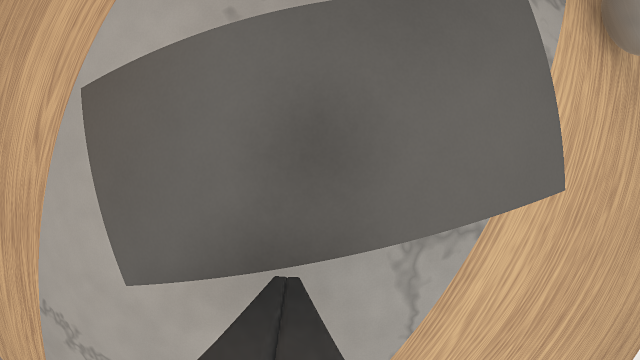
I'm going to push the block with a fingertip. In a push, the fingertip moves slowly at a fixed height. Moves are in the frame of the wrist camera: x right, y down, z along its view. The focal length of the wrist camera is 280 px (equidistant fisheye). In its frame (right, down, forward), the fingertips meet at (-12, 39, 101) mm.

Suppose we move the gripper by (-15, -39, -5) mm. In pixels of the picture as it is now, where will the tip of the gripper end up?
(241, 181)

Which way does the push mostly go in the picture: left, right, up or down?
up

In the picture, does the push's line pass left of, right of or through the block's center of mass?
Left of it

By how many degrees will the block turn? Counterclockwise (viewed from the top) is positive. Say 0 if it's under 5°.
-17
